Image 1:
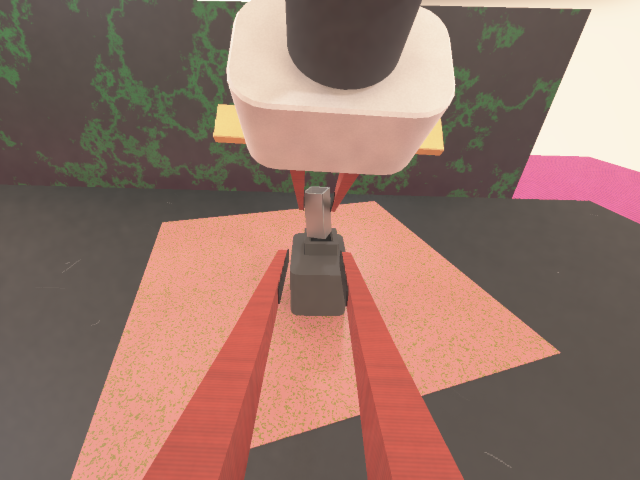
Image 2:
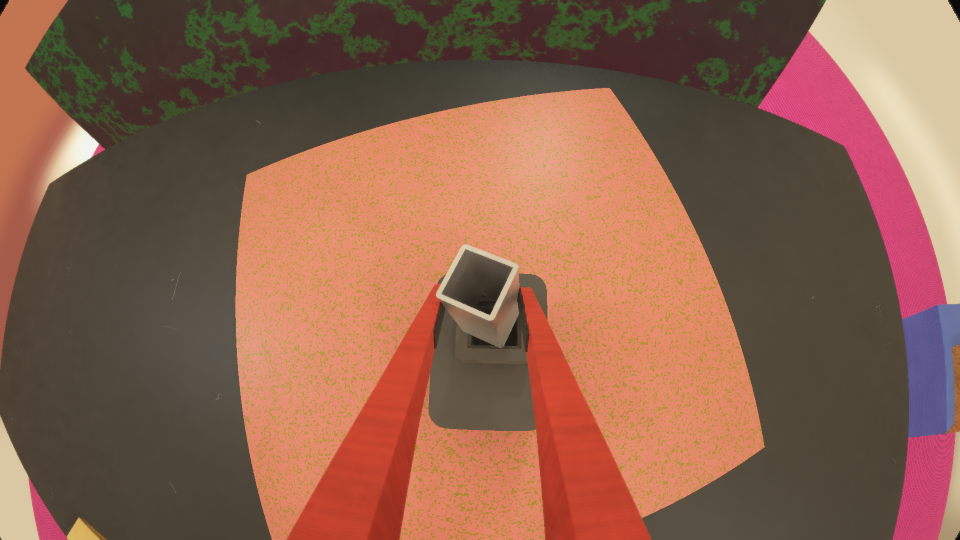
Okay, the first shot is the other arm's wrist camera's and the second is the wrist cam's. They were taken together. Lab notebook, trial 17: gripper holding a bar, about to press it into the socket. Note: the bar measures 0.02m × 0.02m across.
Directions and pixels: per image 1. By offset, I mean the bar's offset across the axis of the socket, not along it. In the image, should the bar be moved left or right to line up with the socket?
Right

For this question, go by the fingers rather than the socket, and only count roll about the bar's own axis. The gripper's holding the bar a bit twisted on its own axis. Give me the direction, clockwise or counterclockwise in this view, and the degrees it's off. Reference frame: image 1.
Clockwise, 24°

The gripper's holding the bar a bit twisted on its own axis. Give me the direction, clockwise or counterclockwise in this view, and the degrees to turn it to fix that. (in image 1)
Counterclockwise, 24°

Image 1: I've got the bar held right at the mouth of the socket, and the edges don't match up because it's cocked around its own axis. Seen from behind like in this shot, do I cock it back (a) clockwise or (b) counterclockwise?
b

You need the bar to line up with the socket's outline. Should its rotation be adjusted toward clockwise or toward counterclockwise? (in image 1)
It should be adjusted toward counterclockwise.

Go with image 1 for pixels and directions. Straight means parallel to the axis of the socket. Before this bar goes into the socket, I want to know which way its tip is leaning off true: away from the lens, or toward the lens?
Toward the lens

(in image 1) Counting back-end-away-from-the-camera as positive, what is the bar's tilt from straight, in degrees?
2 degrees

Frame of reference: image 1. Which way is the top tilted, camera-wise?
Away from the camera.

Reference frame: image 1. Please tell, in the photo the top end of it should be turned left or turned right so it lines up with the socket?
right

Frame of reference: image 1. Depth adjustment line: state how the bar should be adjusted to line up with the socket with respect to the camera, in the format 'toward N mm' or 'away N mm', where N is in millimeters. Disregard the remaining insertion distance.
toward 1.0 mm
